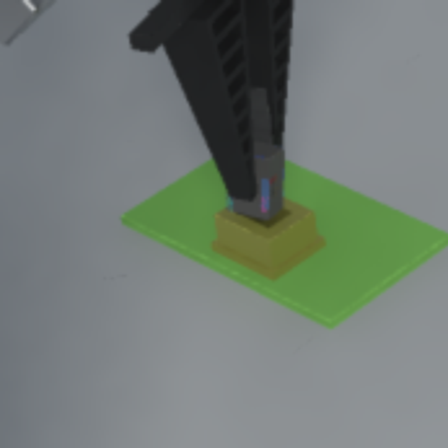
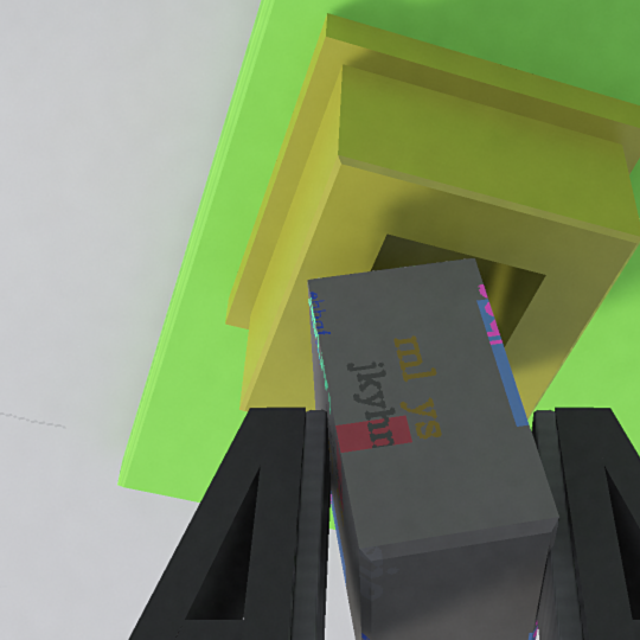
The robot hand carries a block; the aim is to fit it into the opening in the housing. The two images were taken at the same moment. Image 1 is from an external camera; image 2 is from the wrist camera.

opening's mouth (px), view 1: (264, 212)
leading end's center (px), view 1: (255, 209)
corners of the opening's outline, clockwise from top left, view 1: (234, 212), (259, 196), (293, 212), (268, 228)
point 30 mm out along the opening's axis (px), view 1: (254, 140)
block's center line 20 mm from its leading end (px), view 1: (255, 158)
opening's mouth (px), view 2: (427, 332)
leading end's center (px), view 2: (389, 339)
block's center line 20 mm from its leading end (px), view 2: (443, 558)
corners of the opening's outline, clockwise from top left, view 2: (386, 233), (546, 275), (463, 418), (319, 385)
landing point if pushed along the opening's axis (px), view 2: (389, 316)
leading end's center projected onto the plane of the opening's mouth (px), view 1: (255, 216)
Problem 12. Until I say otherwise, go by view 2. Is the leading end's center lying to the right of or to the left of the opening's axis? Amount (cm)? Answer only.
left, 0.31 cm
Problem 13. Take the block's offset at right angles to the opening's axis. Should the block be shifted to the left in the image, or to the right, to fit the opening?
It should be shifted to the right.
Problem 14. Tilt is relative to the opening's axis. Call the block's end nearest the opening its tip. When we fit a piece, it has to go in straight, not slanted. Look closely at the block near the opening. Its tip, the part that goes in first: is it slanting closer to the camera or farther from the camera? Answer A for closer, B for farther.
A
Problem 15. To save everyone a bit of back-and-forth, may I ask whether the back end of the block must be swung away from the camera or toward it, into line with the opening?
Toward
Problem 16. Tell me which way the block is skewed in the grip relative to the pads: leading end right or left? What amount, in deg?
left, 10.6°
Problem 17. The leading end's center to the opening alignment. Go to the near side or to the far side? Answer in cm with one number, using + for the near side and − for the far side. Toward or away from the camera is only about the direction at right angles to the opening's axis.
-0.20
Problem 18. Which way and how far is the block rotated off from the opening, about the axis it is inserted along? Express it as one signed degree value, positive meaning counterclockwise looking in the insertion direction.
+18.8°
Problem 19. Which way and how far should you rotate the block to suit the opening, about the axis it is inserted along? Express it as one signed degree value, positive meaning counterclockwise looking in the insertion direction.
-18.8°
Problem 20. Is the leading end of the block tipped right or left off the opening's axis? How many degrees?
left, 10.5°
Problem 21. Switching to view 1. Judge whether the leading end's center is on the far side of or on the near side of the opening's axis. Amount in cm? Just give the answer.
near side, 0.17 cm
